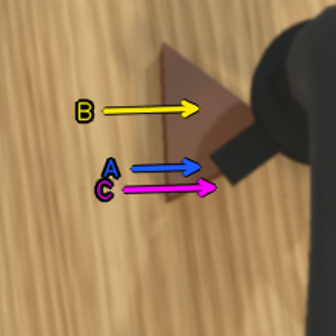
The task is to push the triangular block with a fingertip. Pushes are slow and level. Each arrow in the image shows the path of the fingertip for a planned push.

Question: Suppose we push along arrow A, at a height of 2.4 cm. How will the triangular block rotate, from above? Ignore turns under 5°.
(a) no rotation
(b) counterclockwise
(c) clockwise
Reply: b

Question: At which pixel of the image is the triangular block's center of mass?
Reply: (204, 129)

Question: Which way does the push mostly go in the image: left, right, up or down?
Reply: right
